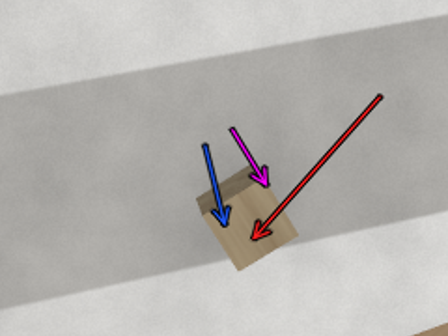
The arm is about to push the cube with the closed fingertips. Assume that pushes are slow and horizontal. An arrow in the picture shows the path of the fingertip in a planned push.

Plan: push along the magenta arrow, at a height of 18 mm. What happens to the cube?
It slides, and turns clockwise by about 30° (seen from above).
